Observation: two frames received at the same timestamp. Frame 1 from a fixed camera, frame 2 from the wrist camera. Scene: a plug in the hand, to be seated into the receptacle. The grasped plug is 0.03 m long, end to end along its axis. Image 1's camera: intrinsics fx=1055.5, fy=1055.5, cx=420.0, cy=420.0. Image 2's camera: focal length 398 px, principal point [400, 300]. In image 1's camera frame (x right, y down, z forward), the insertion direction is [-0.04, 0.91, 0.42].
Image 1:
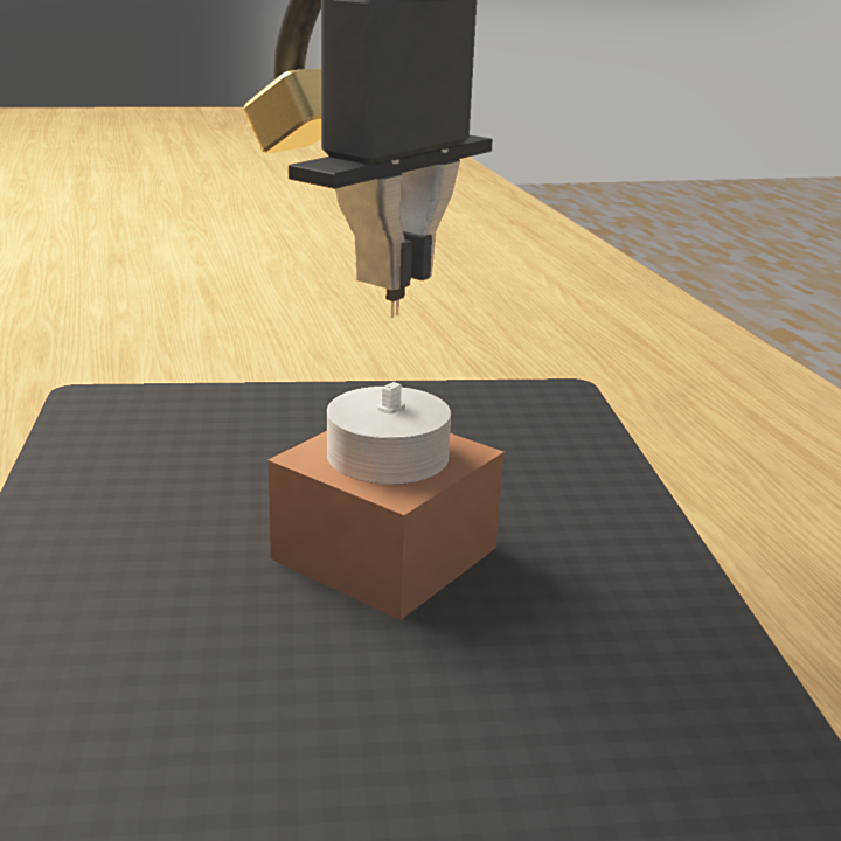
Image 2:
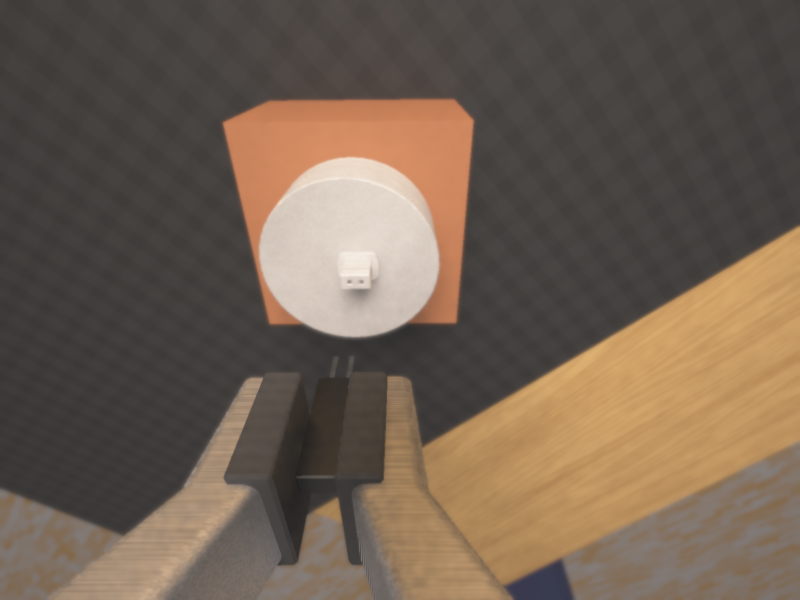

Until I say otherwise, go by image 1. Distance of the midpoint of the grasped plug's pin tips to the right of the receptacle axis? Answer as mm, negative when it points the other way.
0
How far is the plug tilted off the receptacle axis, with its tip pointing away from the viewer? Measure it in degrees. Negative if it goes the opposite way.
0
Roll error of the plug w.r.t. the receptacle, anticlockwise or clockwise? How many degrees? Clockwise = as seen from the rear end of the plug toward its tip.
0°
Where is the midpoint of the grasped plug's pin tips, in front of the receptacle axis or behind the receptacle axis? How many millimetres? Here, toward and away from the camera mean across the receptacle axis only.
behind, 1 mm
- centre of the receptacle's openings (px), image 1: [391, 385]
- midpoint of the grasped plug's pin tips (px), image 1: [394, 316]
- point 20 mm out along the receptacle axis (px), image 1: [393, 344]
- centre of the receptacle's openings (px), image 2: [355, 282]
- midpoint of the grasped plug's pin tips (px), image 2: [344, 358]
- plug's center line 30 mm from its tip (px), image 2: [322, 484]
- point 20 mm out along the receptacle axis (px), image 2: [347, 323]
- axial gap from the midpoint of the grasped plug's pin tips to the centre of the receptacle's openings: 33 mm
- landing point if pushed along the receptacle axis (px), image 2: [357, 282]
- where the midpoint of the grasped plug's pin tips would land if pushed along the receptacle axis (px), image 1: [392, 385]
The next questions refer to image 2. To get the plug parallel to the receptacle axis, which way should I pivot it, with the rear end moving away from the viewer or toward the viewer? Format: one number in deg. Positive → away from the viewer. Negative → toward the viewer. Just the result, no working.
0
